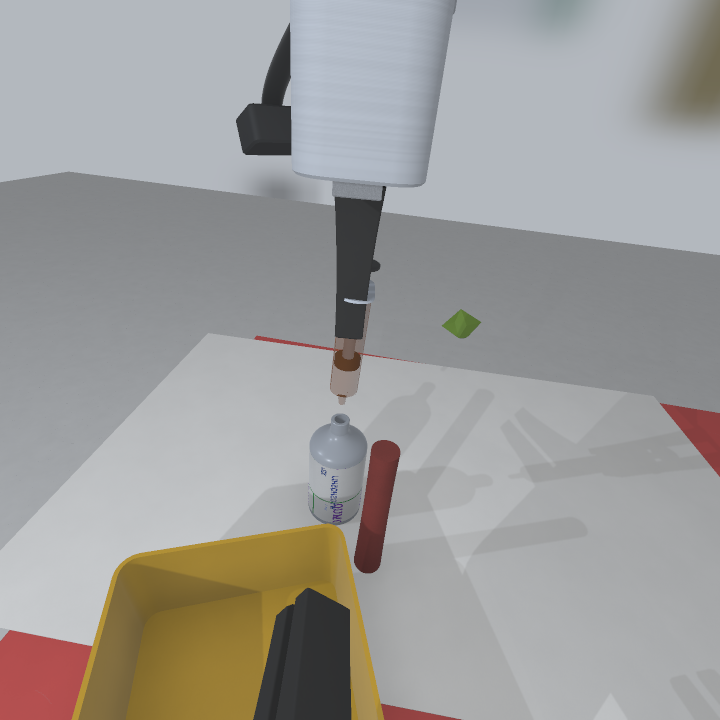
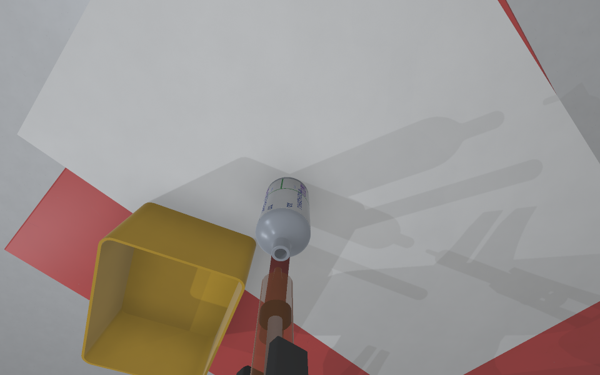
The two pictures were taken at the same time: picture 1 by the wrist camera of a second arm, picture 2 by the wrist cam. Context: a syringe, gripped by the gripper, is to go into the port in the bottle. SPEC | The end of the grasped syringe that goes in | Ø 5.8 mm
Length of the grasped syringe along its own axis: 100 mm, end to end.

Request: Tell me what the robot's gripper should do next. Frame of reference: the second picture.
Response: Swing the syringe's tail end 3 degrees to the left, pivoting on its leading end. Then push it straight in.
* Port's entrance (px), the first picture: (340, 419)
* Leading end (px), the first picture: (341, 402)
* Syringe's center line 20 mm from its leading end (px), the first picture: (344, 379)
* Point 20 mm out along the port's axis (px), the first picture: (342, 397)
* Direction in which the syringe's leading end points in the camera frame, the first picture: [-0.13, 0.84, 0.53]
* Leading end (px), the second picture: (278, 269)
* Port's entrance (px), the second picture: (280, 253)
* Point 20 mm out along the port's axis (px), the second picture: (278, 273)
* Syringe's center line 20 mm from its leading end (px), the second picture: (276, 293)
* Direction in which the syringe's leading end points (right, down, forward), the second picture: [-0.05, -0.41, 0.91]
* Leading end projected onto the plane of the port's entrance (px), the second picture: (279, 254)
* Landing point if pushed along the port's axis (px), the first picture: (340, 419)
